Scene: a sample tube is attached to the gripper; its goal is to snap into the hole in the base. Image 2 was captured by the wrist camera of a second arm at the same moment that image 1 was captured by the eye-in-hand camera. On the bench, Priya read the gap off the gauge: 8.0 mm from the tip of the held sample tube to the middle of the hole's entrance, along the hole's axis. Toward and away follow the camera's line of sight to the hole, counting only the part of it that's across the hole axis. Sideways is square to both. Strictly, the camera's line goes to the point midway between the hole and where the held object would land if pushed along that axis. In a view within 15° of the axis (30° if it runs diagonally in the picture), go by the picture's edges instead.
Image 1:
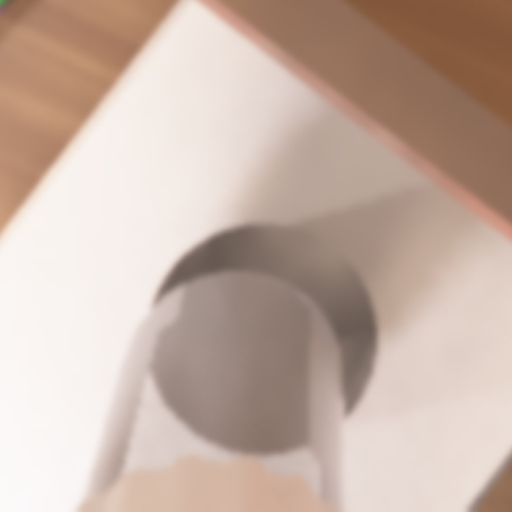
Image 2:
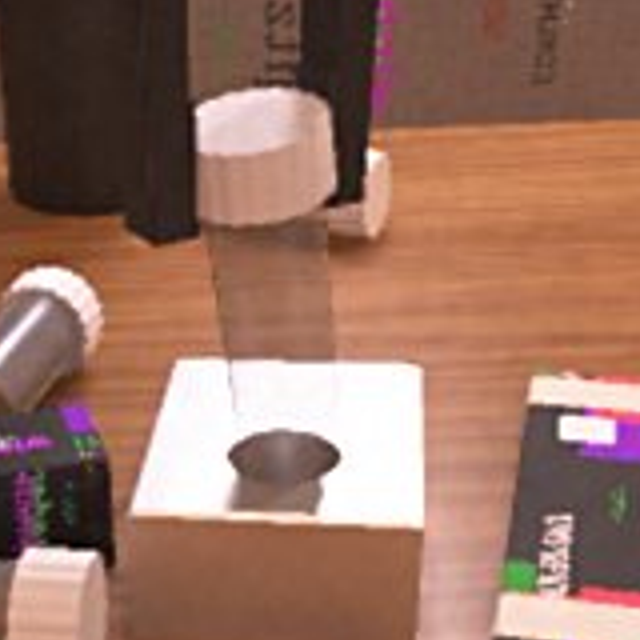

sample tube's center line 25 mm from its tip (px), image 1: (217,486)
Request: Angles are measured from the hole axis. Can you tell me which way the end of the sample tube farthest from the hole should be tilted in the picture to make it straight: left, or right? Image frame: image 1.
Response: Left
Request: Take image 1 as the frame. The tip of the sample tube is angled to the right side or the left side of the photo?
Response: It is angled to the left side.
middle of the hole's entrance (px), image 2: (284,455)
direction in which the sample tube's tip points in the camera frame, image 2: [0.14, 0.76, 0.64]
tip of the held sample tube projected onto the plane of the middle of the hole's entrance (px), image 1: (247,347)
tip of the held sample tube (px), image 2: (288,418)
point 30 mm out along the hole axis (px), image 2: (286,323)
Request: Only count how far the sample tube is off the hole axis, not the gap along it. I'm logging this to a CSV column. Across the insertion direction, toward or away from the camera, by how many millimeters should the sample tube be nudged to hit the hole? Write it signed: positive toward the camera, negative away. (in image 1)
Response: 1
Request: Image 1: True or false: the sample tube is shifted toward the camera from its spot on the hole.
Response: False
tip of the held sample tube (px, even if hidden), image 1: (231,379)
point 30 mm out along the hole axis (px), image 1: (194,475)
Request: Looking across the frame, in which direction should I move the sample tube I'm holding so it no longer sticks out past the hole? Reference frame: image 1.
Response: To the right.
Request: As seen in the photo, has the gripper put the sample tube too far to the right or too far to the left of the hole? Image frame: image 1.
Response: It has put it too far to the left.
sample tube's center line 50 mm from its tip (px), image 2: (261,199)
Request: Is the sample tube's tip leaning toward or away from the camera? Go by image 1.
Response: It's leaning away from the camera.
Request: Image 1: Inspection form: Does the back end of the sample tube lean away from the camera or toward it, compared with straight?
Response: The back end leans 7° toward the camera.
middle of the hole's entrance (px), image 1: (261,339)
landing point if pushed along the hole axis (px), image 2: (288,452)
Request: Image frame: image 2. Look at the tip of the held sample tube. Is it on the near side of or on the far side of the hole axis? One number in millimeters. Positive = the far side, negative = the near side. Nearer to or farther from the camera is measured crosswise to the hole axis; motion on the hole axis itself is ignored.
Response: 2
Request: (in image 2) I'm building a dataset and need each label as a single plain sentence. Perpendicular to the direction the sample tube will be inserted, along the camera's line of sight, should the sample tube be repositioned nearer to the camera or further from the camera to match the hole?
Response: It should be repositioned nearer to the camera.
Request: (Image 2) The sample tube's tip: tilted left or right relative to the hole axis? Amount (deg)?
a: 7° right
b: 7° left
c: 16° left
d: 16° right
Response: a
